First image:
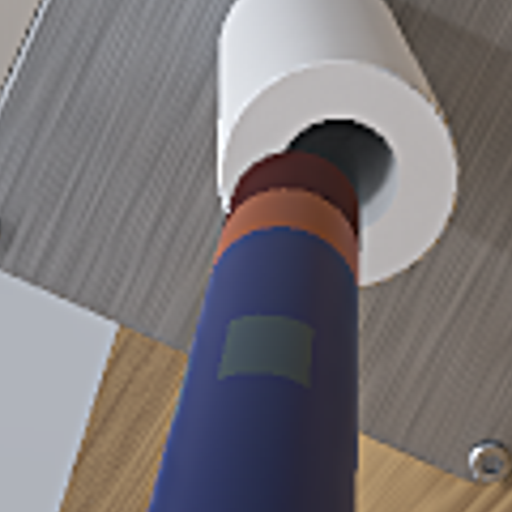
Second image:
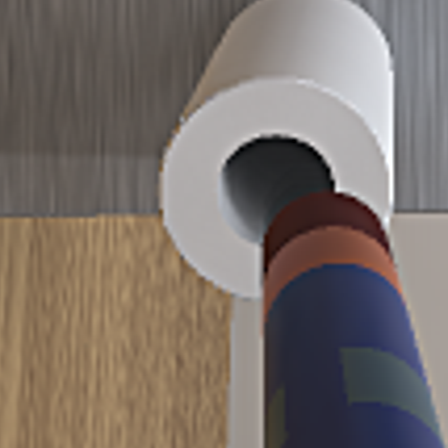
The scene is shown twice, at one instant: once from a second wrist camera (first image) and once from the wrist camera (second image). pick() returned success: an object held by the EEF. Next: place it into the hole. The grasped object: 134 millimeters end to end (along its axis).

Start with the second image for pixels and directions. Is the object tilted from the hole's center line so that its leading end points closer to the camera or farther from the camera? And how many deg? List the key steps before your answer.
If it were straight, the object would be seen about 20° from end-on
It's seen about 18° from end-on
Its rear end leans 20 - 18 = 2° closer to the camera, so its leading end points farther from the camera
Answer: Farther, 2°
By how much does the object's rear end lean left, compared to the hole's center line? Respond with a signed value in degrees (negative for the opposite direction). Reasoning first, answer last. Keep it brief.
Leading end at (324, 249)
30 mm back along its center line: (340, 358)
If it were straight, that would be at (310, 367)
The difference has a component of 28.0 px right
At about 11.51 px/mm, that's 28.0 / 11.51 = 2.4 mm
Its rear end leans asin(2.4 / 30) = 5° that way, so its leading end points left
Answer: -5
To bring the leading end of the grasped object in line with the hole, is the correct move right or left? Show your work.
Leading end at (324, 249), hole at (276, 191)
Gap along the axis ≈ 20.0 mm
Pushed straight in, it lands at (331, 192)
Its miss has a component of 55.0 px right
Scale that way ≈ 8.46 px/mm
Offset = 55.0 / 8.46 = 6.5 mm
Answer: Left
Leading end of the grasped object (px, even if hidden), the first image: (294, 210)
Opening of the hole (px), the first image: (338, 176)
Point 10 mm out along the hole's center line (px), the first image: (345, 205)
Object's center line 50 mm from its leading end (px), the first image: (264, 432)
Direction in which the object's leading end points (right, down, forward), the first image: [0.18, -0.15, 0.97]
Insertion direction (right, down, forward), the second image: [-0.07, -0.15, 0.99]
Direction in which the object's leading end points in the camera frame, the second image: [-0.16, -0.12, 0.98]
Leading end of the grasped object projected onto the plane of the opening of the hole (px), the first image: (286, 152)
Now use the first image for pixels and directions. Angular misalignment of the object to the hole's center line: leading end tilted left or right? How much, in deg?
Right, 5°
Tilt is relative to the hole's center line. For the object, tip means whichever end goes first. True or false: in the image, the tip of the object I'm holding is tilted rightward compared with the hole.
True
